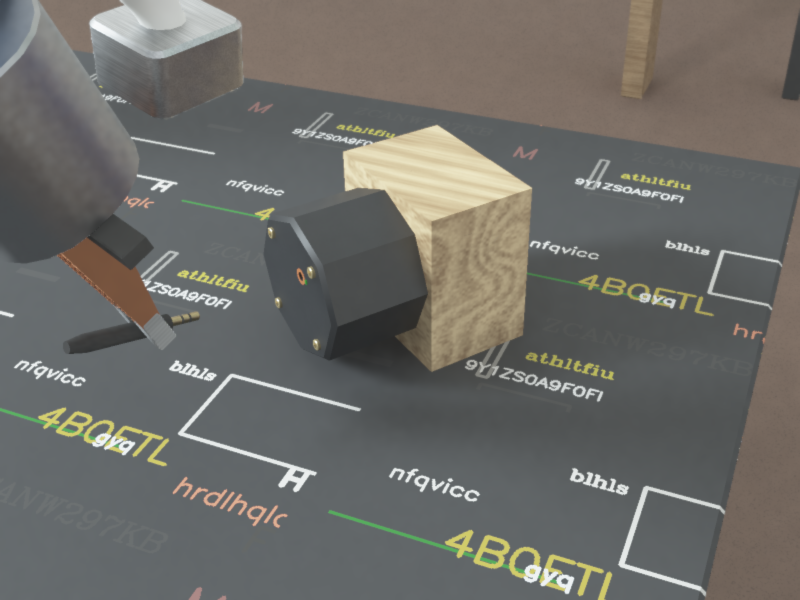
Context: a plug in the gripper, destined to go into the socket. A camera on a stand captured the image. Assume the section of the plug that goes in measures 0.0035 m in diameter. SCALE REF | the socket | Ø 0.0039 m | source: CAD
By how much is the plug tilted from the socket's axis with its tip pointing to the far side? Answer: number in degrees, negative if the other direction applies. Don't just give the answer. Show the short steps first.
If it were straight, the plug would be seen about 76° from end-on
It's seen about 54° from end-on
Its rear end leans 76 - 54 = 22° to the near side, so its tip points to the far side
Answer: 22
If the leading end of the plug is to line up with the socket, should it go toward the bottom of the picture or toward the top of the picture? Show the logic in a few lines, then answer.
Tip at [197, 315], socket at [300, 276]
Gap along the axis ≈ 44.1 mm
Pushed straight in, it lands at [301, 280]
Its miss has a component of 4.1 px toward the bottom of the picture
Scale that way ≈ 2.52 px/mm
Offset = 4.1 / 2.52 = 1.6 mm
Answer: Up
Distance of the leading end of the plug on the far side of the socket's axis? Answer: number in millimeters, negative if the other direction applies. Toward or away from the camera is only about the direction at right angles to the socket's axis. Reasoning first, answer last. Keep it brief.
Tip at [197, 315], socket at [300, 276]
Gap along the axis ≈ 44.1 mm
Pushed straight in, it lands at [301, 280]
Its miss has a component of 1.0 px to the far side
Scale that way ≈ 0.87 px/mm
Offset = 1.0 / 0.87 = 1.1 mm
Answer: 1.1
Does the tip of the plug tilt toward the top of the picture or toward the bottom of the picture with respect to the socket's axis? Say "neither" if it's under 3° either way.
Down
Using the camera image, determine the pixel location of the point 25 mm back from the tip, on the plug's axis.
[142, 329]
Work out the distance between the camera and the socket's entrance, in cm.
41.7 cm
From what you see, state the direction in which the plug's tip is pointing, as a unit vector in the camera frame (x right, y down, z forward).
[0.66, -0.19, 0.72]
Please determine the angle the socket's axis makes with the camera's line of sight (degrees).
70
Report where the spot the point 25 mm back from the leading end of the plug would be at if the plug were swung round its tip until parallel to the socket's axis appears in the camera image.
[134, 336]
